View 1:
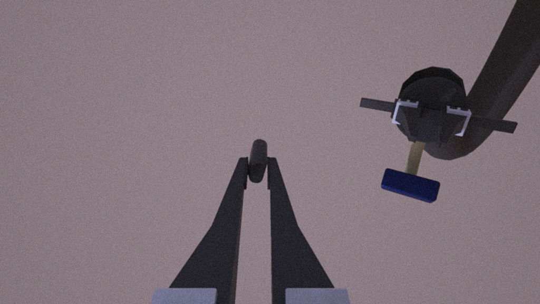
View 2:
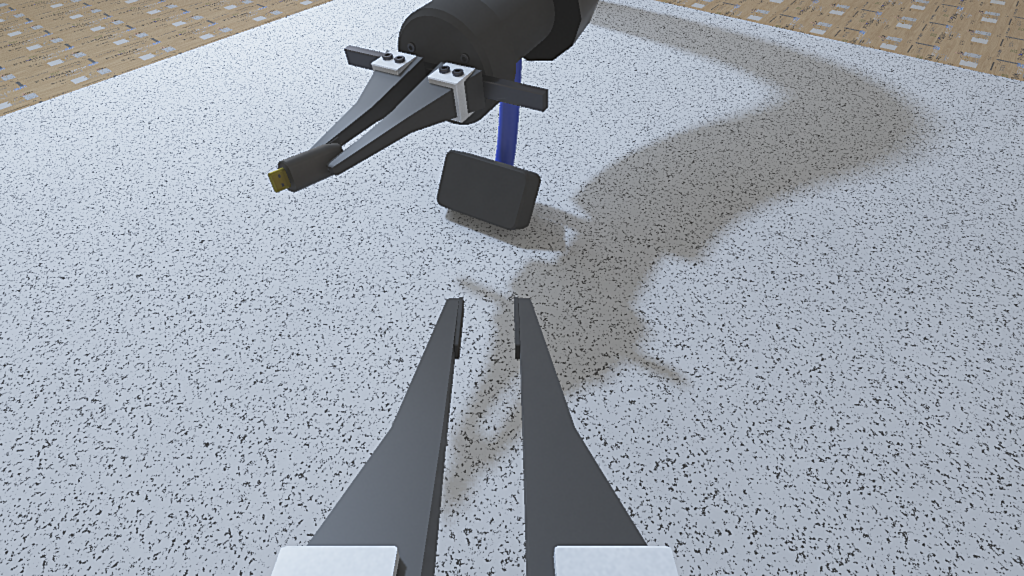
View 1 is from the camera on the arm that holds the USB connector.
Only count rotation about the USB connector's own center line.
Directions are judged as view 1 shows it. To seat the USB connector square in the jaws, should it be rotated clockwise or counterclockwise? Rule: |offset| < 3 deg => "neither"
Counterclockwise
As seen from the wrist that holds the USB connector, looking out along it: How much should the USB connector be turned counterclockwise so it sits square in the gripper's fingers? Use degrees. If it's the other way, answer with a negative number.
15
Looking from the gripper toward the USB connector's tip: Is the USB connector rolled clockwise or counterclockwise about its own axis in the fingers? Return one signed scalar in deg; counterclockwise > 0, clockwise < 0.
-15
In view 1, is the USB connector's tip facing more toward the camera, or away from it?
Away
